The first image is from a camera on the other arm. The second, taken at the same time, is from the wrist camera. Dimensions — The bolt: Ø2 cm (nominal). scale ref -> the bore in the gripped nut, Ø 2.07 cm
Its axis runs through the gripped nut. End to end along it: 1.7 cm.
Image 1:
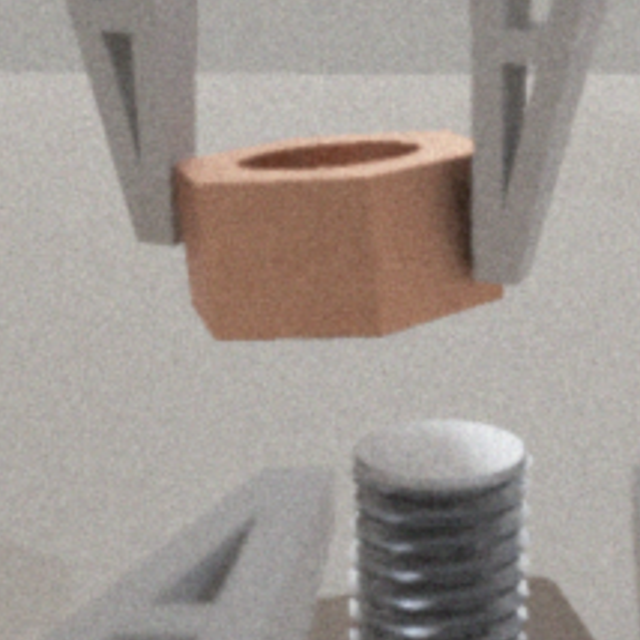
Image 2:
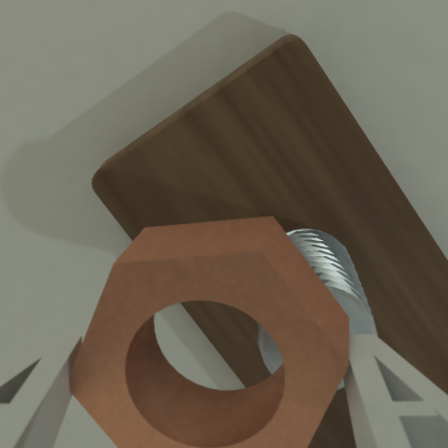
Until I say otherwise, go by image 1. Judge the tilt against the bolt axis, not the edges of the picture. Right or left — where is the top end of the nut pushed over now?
It is pushed over to the left.
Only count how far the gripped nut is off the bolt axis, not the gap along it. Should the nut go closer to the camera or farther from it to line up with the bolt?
Closer
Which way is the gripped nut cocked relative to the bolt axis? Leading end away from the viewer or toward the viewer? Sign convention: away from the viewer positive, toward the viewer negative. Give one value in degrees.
-3
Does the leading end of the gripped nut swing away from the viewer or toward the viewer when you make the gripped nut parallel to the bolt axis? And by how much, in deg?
3° away
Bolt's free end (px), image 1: (440, 447)
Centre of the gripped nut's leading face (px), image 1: (345, 303)
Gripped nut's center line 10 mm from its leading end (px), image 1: (336, 216)
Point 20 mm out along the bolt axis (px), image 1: (442, 270)
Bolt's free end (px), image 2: (318, 342)
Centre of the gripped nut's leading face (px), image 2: (223, 326)
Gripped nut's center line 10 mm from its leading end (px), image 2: (212, 353)
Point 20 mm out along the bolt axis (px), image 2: (328, 399)
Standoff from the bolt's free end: 13 mm
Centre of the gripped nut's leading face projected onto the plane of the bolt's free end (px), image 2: (225, 296)
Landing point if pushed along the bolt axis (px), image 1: (345, 407)
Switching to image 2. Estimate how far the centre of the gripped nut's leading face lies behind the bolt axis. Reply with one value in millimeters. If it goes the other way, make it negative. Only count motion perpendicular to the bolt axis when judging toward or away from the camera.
-9
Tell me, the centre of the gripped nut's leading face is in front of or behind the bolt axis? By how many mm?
9 mm in front
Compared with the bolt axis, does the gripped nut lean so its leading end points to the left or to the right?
Right
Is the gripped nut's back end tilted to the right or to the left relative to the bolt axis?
Left
